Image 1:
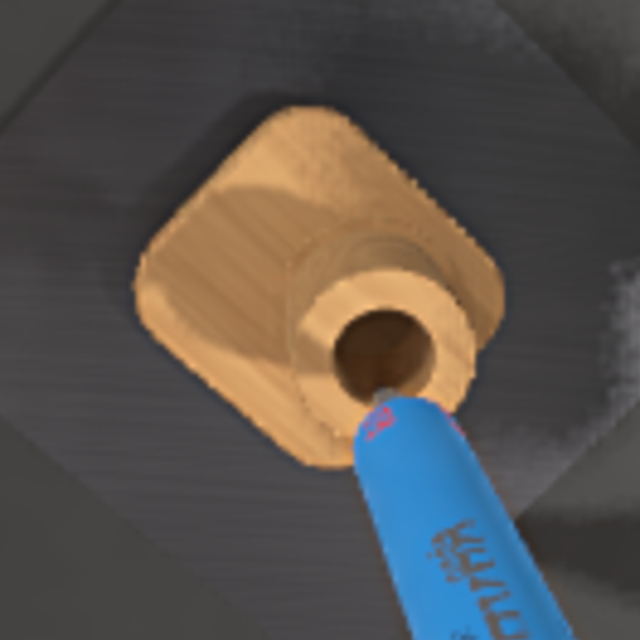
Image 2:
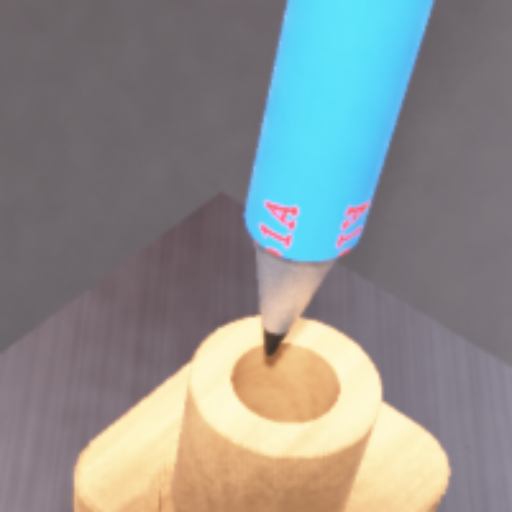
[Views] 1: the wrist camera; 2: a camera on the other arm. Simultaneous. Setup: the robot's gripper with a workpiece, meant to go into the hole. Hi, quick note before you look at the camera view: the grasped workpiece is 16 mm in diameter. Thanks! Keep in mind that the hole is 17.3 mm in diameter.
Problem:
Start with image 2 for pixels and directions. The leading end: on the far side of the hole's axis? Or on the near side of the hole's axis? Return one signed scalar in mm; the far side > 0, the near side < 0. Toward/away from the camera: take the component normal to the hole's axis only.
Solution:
0

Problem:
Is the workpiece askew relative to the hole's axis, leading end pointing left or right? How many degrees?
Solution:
1 degree left

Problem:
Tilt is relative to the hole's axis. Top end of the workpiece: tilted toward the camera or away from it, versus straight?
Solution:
Toward

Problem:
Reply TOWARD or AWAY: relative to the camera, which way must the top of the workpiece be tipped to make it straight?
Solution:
AWAY

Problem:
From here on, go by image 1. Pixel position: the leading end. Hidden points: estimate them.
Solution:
(381, 389)

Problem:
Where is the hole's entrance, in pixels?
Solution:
(383, 358)

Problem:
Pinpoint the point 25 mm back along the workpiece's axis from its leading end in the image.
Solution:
(404, 441)

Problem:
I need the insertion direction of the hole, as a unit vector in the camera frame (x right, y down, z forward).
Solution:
[-0.15, -0.44, 0.88]

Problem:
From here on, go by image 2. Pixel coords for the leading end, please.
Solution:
(269, 351)

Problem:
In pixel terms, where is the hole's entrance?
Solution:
(285, 382)

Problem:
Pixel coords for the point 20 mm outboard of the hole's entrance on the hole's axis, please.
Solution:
(308, 291)

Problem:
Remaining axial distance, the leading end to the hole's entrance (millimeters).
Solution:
6 mm

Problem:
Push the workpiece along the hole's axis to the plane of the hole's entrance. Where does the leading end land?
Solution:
(263, 377)

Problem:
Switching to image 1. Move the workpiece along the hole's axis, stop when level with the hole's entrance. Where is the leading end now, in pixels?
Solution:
(378, 378)
